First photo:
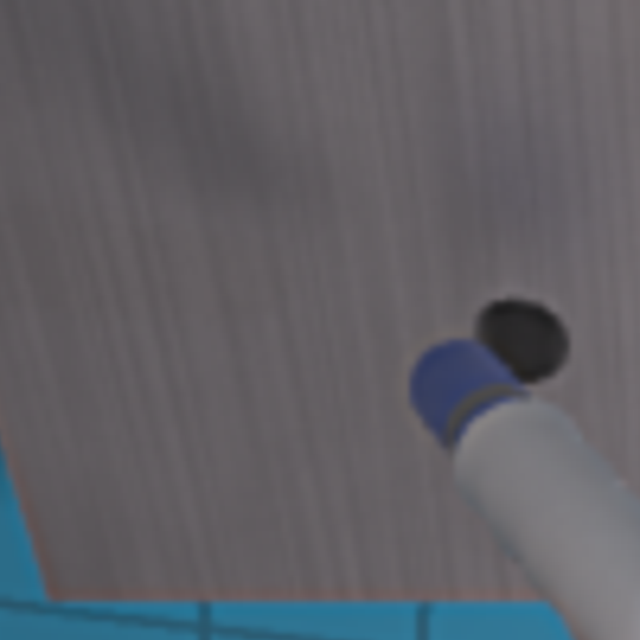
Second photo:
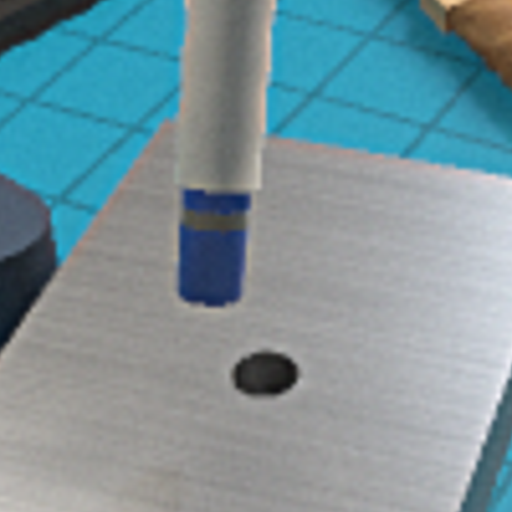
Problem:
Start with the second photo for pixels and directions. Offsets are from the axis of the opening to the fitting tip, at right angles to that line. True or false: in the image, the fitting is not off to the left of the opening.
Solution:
False
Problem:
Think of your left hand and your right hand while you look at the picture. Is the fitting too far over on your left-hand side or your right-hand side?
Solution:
It's too far over on the left-hand side.
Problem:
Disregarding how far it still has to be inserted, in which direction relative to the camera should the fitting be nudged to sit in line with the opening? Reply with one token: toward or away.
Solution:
away
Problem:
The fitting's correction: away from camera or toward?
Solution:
Away from the camera.
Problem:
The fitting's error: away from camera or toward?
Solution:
Toward the camera.
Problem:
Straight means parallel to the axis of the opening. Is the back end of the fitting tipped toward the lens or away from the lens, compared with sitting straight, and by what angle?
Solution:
Away from the lens, 26°
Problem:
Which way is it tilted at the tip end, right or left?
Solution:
left
